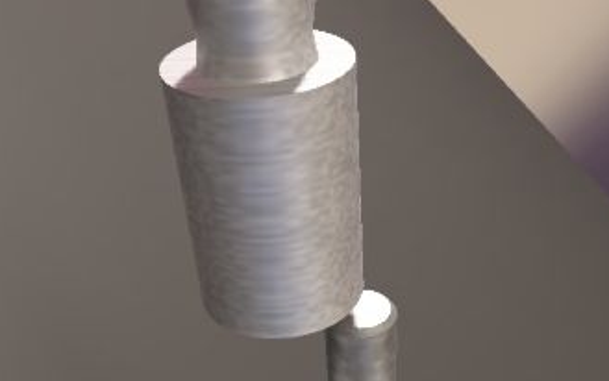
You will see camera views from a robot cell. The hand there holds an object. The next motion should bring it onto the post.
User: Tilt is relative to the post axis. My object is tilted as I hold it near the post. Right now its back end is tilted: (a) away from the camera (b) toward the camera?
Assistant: a
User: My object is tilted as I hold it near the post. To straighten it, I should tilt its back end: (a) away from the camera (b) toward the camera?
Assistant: b
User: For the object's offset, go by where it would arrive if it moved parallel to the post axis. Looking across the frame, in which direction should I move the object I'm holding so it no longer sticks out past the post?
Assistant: To the right.
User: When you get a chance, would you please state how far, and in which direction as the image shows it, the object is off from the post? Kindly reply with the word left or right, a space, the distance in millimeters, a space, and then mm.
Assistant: left 8.1 mm
